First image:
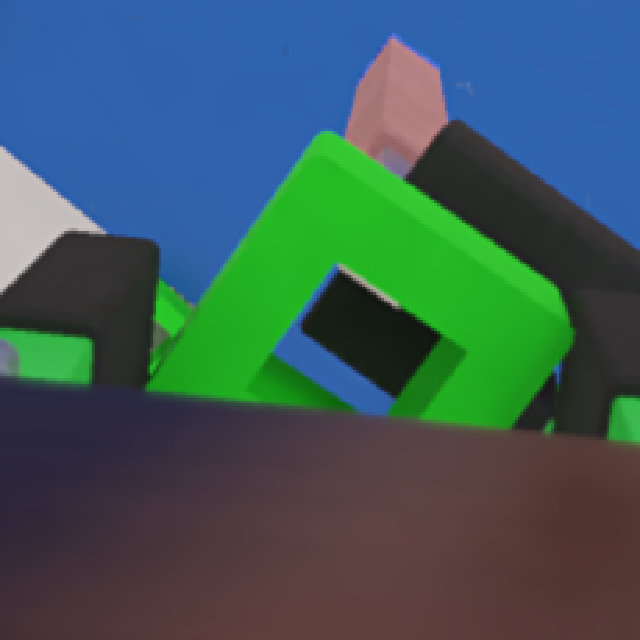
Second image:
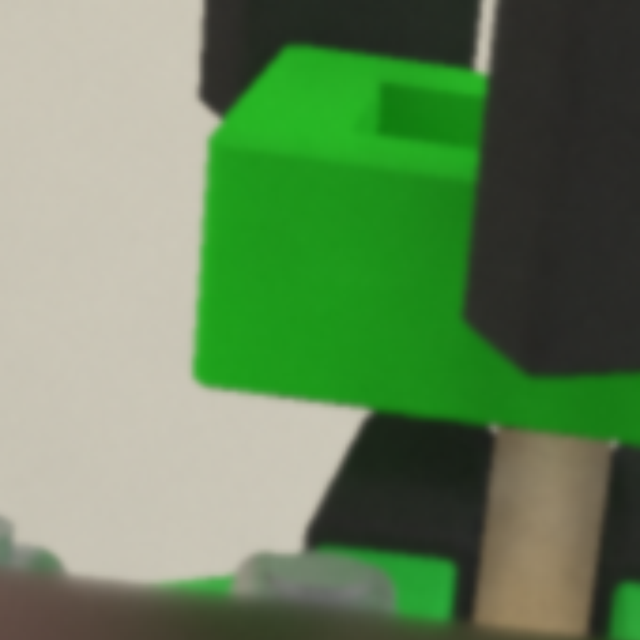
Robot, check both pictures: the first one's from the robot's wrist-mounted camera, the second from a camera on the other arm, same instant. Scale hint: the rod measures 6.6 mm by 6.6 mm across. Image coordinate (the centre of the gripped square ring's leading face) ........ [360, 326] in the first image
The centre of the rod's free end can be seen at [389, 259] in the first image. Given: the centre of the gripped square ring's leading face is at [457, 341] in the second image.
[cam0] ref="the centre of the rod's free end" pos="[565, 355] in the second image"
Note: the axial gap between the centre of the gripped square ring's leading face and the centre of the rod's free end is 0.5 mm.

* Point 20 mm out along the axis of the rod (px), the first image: [386, 322]
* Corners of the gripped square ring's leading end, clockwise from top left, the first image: [323, 124], [564, 292], [396, 517], [156, 361]
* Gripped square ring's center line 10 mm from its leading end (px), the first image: [357, 360]
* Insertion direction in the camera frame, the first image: [-0.05, -0.21, 0.98]
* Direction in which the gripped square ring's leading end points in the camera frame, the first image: [-0.05, -0.20, 0.98]
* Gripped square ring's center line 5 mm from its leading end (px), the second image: [466, 257]
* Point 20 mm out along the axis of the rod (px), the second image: [609, 12]
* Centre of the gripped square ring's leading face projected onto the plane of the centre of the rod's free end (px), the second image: [456, 349]
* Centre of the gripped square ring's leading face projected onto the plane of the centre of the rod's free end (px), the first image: [361, 325]

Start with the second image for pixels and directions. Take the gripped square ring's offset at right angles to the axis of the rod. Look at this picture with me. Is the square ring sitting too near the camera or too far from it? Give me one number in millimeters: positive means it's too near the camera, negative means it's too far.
+1 mm

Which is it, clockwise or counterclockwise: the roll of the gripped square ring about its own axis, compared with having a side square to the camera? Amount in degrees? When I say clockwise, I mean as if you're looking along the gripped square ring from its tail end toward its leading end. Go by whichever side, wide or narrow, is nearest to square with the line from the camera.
Clockwise, 3°

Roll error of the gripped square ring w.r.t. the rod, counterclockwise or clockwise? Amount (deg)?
0°

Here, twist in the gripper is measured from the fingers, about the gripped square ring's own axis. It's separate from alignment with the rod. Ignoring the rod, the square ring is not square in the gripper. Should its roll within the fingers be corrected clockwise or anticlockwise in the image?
Anticlockwise

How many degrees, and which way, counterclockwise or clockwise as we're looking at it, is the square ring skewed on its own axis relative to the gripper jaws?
29 degrees clockwise

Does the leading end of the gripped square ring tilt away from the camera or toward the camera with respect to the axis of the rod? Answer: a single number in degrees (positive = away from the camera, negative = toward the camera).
0

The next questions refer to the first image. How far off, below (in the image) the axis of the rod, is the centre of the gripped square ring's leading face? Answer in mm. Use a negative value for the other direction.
+6

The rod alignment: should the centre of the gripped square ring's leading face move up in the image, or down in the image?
Up
